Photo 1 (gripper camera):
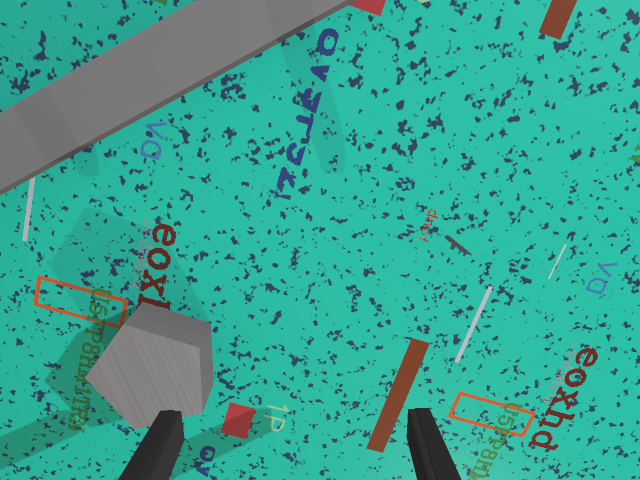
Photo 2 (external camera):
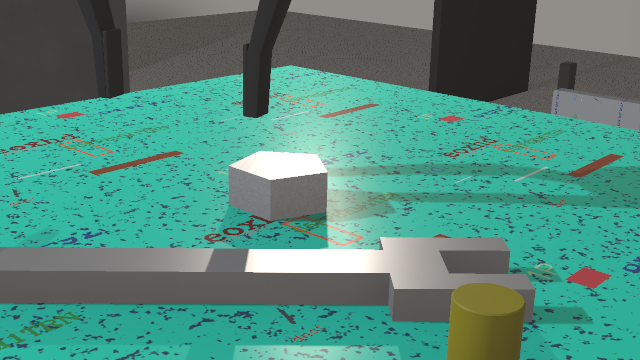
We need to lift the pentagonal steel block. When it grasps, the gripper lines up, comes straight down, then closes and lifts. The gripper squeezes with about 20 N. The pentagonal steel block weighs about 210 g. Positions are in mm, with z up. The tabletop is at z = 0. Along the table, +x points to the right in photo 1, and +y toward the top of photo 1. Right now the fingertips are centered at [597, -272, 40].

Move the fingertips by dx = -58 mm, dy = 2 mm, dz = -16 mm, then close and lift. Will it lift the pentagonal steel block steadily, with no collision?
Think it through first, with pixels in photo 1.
Open fingertips: [36, 392] and [240, 390]
Their height above the table: 25 mm
Way in: clear.
Between the pads: nothing. They close 5 mm short of it.
Answer: No.
